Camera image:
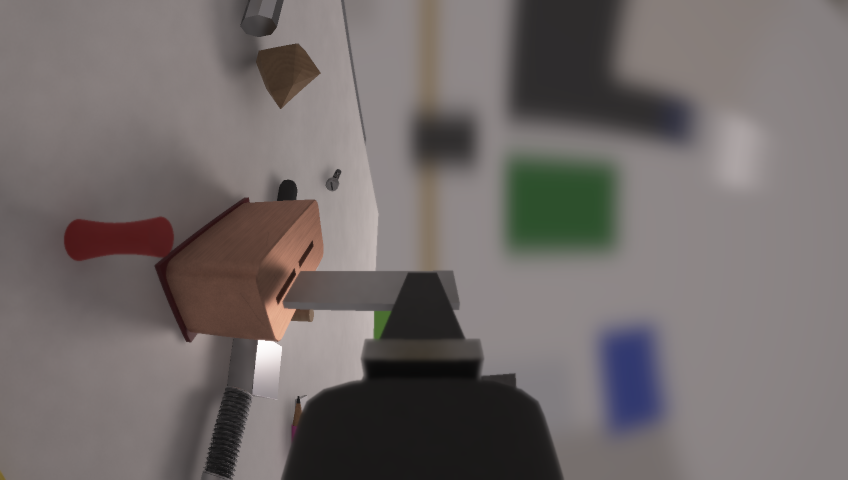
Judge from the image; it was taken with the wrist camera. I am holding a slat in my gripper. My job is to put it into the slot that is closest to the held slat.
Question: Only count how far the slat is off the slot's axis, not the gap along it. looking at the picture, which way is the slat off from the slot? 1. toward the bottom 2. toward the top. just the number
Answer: 1
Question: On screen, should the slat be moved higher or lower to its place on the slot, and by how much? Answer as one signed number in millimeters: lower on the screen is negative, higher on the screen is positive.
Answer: +1.5 mm
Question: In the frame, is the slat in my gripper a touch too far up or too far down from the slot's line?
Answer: down
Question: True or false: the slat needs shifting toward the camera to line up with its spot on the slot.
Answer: False
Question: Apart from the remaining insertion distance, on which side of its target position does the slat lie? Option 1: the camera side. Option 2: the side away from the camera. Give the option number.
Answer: 1
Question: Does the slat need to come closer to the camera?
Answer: No.
